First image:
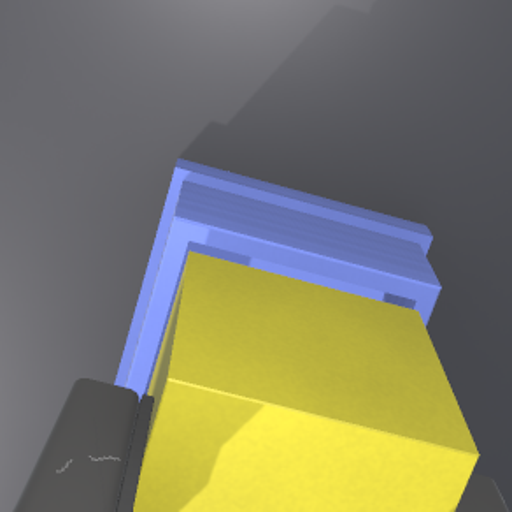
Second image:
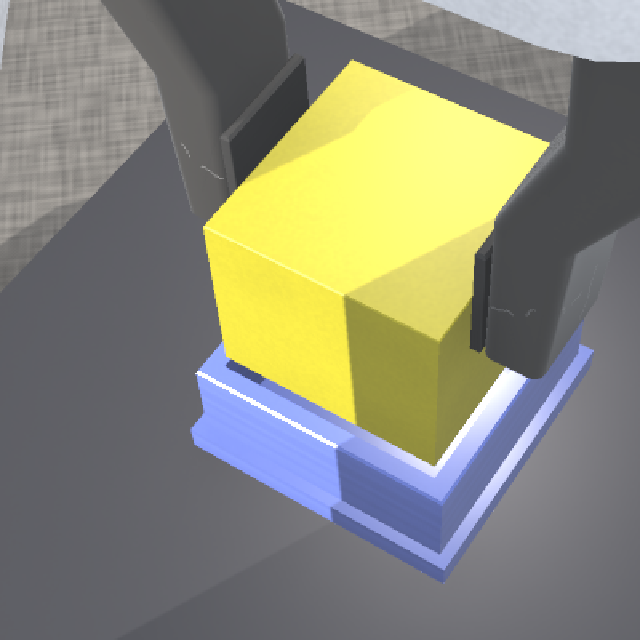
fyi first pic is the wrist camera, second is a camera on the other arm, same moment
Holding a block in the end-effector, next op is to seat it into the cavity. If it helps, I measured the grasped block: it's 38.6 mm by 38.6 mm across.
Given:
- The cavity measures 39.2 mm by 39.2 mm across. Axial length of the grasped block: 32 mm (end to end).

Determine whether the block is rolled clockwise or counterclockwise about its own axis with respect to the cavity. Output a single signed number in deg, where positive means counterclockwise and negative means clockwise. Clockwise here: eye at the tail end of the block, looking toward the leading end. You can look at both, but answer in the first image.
0
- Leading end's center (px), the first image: (270, 381)
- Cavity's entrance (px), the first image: (270, 371)
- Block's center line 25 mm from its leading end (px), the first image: (276, 501)
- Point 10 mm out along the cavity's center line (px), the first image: (271, 411)
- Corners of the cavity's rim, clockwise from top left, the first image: (188, 240), (416, 300), (343, 489), (130, 438)
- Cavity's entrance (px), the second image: (393, 333)
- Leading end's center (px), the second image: (393, 324)
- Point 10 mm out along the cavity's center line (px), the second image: (392, 295)
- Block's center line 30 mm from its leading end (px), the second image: (392, 199)
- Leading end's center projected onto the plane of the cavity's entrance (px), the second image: (393, 333)
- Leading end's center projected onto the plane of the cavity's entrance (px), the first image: (270, 371)
